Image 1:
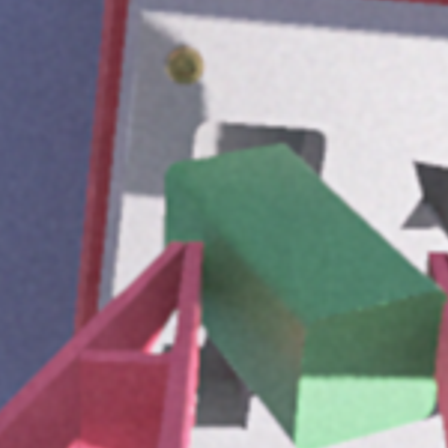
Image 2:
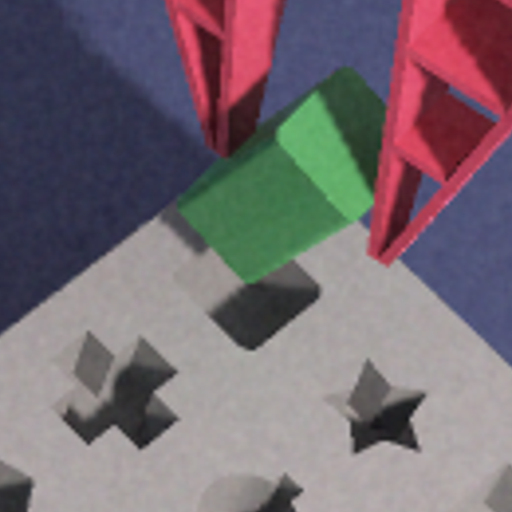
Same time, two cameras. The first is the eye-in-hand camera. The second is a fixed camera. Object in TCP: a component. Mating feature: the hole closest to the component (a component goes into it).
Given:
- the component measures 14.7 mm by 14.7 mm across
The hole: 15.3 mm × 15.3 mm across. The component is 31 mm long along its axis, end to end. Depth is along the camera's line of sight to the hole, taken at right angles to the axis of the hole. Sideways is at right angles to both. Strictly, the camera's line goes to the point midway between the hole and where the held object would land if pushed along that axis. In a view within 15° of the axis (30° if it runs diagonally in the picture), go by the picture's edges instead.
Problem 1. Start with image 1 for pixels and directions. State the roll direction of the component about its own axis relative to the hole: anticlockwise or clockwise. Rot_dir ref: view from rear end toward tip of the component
anticlockwise
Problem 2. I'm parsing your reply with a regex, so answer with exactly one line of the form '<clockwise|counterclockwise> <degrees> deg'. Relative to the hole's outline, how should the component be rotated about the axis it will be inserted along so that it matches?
clockwise 6 deg
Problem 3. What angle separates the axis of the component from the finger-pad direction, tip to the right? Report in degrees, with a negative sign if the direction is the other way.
-27
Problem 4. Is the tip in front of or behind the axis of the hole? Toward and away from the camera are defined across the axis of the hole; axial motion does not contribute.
in front
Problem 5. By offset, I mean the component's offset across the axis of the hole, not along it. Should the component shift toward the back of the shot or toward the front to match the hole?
Toward the back
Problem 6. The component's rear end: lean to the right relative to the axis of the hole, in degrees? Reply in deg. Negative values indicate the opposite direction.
16
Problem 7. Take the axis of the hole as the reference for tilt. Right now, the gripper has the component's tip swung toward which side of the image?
Left
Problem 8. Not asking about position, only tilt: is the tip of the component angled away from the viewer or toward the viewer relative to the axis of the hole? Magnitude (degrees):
toward, 9°
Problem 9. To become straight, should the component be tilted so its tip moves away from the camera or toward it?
It should be tilted so its tip moves away from the camera.
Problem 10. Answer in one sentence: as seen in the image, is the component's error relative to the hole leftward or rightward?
Its error is leftward.
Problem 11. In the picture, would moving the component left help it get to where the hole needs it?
No
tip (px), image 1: (226, 213)
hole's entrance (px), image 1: (255, 185)
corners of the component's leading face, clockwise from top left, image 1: (164, 163), (291, 141), (282, 258), (161, 284)
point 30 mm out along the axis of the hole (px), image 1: (300, 315)
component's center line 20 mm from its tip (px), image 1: (314, 309)
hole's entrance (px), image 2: (247, 283)
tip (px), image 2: (246, 210)
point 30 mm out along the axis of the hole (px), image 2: (301, 162)
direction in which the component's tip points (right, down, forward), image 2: [-0.39, 0.17, 0.90]
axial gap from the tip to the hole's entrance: 10.7 mm
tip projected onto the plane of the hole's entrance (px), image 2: (228, 253)
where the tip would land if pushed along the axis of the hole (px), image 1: (214, 172)
